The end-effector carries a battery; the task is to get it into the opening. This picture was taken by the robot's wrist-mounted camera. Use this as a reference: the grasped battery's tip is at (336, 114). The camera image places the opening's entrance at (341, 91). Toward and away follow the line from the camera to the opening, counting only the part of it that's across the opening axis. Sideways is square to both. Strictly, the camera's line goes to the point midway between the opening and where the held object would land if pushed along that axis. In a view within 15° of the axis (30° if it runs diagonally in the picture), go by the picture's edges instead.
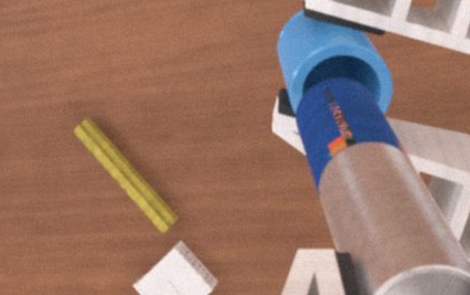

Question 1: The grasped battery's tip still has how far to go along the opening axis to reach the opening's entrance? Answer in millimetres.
10.0 mm

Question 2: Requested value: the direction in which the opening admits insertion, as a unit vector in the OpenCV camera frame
[0.01, -0.26, 0.97]

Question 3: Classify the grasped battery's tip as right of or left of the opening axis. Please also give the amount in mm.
2.5 mm left

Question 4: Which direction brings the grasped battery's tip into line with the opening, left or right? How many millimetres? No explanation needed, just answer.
2.5 mm right

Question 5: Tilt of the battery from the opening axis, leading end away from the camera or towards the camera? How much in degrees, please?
1° towards

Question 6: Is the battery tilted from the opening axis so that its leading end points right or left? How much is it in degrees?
1° left

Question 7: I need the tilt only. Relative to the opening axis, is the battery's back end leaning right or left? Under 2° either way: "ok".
ok

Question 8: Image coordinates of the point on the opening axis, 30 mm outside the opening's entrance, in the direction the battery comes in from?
(378, 175)

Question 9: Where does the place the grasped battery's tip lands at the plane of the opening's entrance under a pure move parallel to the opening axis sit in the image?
(326, 91)

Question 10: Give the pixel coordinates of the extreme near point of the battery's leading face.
(321, 80)

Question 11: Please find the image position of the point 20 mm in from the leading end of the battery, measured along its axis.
(363, 176)

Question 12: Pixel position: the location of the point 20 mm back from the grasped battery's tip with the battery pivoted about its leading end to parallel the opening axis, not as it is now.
(359, 174)

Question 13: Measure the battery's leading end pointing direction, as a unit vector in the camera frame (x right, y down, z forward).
[-0.02, -0.27, 0.96]

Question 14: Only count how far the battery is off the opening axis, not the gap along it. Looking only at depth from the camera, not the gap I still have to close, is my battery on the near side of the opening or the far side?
It's on the near side.
